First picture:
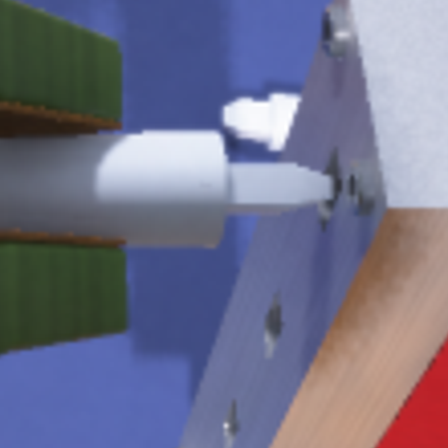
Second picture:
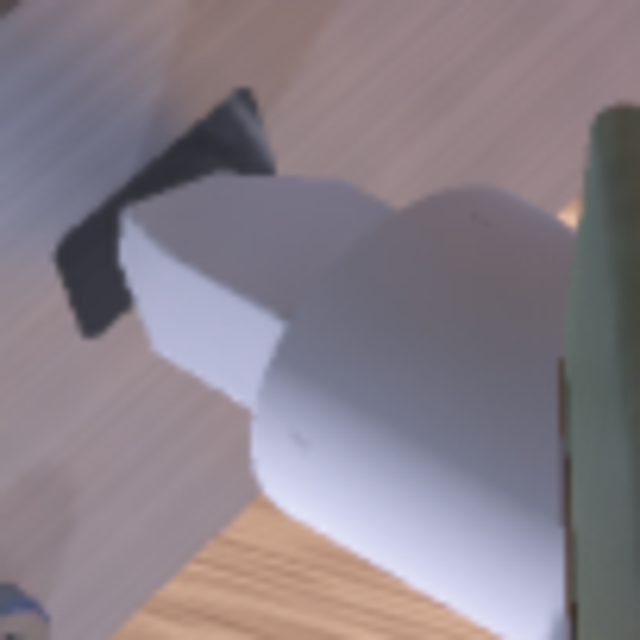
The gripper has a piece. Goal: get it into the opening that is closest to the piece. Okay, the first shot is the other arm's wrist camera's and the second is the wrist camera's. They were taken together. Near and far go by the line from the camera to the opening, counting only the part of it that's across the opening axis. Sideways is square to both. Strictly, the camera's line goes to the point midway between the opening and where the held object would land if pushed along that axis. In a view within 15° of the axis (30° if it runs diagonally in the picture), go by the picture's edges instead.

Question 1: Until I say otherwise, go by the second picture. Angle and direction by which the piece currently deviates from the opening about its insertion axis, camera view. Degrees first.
24° clockwise

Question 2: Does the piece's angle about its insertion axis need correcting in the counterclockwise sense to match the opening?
Yes.

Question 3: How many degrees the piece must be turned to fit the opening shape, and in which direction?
24° counterclockwise
